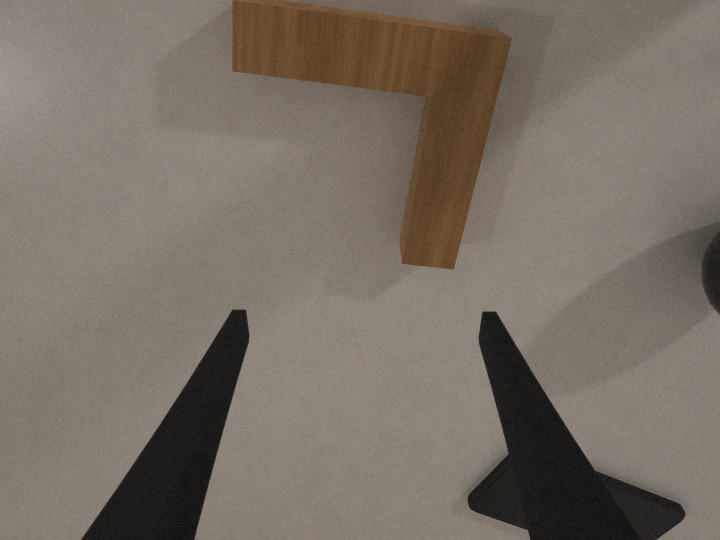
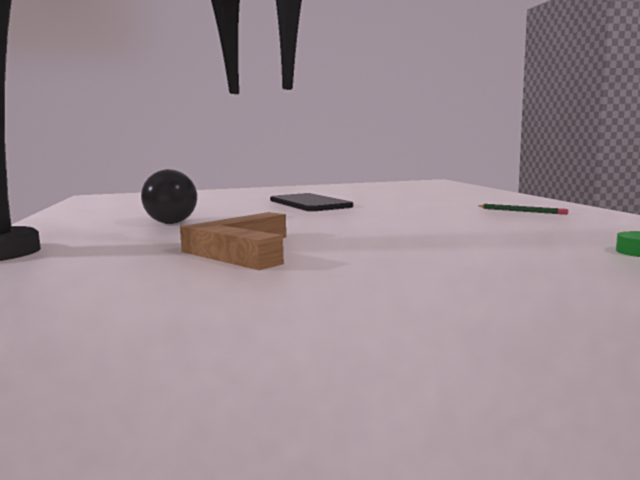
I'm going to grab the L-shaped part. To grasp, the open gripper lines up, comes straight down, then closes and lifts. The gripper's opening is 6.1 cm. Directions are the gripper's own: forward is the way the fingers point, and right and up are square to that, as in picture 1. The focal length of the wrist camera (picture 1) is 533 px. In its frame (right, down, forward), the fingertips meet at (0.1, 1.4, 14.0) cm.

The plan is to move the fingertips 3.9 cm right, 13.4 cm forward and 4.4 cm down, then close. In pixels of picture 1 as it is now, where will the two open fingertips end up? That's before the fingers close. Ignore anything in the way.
(380, 235) and (498, 236)

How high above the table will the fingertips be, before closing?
0.9 cm

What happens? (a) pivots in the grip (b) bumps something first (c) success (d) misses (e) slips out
c

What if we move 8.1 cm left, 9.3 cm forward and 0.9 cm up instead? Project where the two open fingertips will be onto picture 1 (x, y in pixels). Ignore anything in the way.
(89, 164) and (240, 165)

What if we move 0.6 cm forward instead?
(251, 310) and (476, 312)
